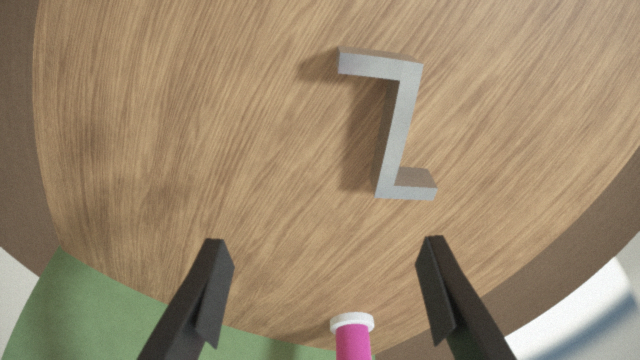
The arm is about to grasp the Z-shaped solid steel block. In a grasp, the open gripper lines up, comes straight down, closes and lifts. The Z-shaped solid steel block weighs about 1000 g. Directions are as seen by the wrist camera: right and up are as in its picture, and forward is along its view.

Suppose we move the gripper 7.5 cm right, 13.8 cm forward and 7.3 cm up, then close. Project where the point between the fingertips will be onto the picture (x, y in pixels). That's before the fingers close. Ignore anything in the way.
(404, 129)

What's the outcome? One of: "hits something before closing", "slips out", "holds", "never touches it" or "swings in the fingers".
holds
